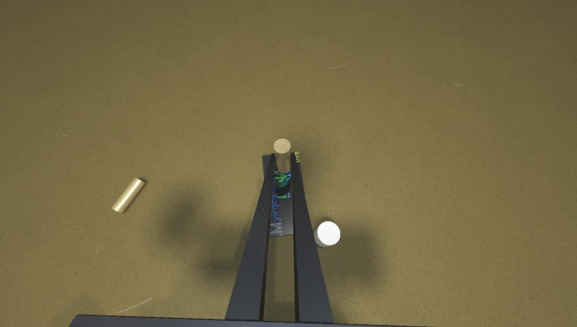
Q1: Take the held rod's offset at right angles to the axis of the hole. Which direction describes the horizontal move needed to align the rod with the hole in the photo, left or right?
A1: Left

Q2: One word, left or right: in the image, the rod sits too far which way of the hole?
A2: right

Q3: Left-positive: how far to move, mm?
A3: 3.2 mm

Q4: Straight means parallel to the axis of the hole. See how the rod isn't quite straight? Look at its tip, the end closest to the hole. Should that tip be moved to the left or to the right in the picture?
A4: Left
